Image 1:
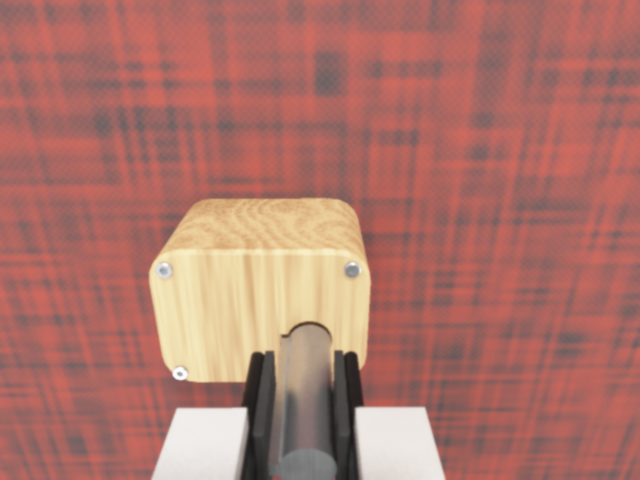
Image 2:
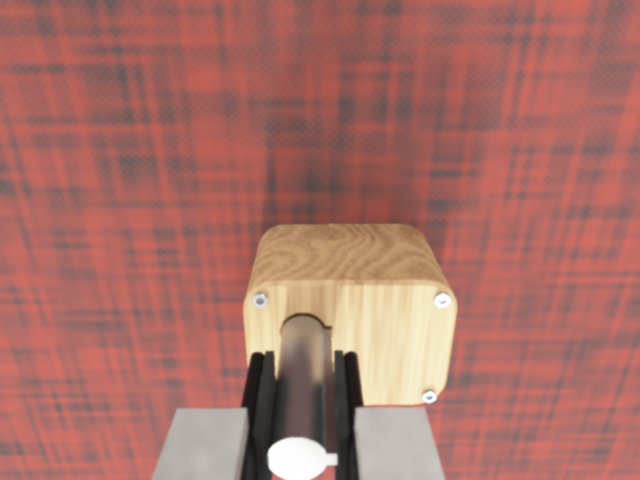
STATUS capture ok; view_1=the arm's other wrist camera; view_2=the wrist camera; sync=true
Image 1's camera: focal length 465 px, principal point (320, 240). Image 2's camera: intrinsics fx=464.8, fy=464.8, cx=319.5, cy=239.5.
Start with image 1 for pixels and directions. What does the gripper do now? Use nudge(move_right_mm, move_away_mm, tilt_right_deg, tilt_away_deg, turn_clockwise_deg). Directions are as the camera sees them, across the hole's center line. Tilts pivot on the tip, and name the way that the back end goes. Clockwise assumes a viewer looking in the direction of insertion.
nudge(0.0, 0.0, 0, 0, 0)
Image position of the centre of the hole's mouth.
(309, 340)
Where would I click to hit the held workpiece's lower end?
(309, 342)
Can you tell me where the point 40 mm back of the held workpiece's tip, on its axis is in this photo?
(307, 454)
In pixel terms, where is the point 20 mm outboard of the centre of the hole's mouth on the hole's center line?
(308, 387)
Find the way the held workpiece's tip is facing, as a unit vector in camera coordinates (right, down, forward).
[-0.01, -0.42, 0.91]
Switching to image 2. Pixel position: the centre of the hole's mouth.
(303, 331)
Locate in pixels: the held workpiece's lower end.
(302, 334)
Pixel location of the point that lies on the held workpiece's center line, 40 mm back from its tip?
(298, 444)
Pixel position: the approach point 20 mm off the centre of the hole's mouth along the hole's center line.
(301, 378)
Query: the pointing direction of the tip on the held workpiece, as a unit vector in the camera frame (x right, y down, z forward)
[-0.01, -0.42, 0.91]
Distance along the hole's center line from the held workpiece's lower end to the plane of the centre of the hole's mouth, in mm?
1 mm
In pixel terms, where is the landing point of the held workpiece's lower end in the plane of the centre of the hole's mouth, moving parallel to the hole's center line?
(303, 331)
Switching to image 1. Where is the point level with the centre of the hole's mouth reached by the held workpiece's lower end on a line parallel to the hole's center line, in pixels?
(309, 340)
